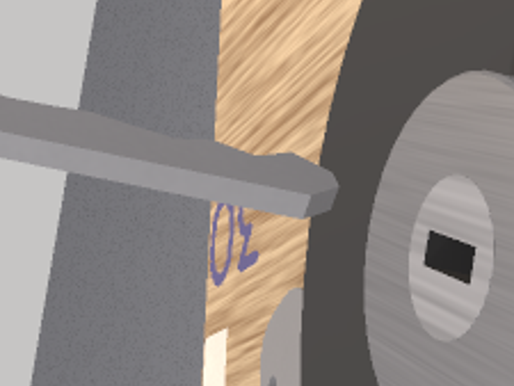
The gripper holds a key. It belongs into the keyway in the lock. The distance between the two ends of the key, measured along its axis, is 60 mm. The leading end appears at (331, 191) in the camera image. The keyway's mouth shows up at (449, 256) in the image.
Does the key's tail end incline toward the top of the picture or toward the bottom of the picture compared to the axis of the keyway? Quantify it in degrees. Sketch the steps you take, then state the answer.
Leading end at (331, 191)
20 mm back along its center line: (93, 142)
If it were straight, that would be at (95, 139)
The difference has a component of 3.0 px toward the bottom of the picture
At about 12.69 px/mm, that's 3.0 / 12.69 = 0.2 mm
Its tail end leans asin(0.2 / 20) = 1° that way, so its leading end points toward the top of the picture
So: Down, 1 deg
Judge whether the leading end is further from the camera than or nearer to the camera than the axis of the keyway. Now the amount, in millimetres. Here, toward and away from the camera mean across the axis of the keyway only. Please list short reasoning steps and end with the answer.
Leading end at (331, 191), keyway at (449, 256)
Gap along the axis ≈ 9.2 mm
Pushed straight in, it lands at (437, 214)
Its miss has a component of 17.3 px further from the camera
Scale that way ≈ 6.37 px/mm
Offset = 17.3 / 6.37 = 2.7 mm
So: Further, 2.7 mm
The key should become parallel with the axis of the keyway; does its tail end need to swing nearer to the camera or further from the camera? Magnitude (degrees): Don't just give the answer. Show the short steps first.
If it were straight, the key would be seen about 67° from end-on
It's seen about 68° from end-on
Its tail end leans 68 - 67 = 1° further from the camera, so its leading end points nearer to the camera
So: Nearer, 1 deg
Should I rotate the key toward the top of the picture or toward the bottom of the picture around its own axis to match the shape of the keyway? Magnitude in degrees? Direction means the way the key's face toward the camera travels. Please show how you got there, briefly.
Across its leading end, its midline runs from (327, 202) to (335, 179)
Matched to the keyway, that would run from (329, 204) to (333, 177)
So it's rolled about 25° toward the bottom of the picture
So: Up, 25 deg
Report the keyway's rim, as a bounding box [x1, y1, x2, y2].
[423, 229, 476, 285]
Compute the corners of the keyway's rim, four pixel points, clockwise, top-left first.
(429, 229), (476, 246), (470, 285), (423, 265)
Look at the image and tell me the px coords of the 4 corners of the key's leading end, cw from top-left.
(332, 172), (339, 186), (330, 209), (323, 195)
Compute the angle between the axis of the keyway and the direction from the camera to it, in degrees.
61 deg
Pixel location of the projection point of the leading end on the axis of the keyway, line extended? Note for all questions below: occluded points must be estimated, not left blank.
(339, 232)
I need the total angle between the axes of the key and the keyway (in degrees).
1 deg
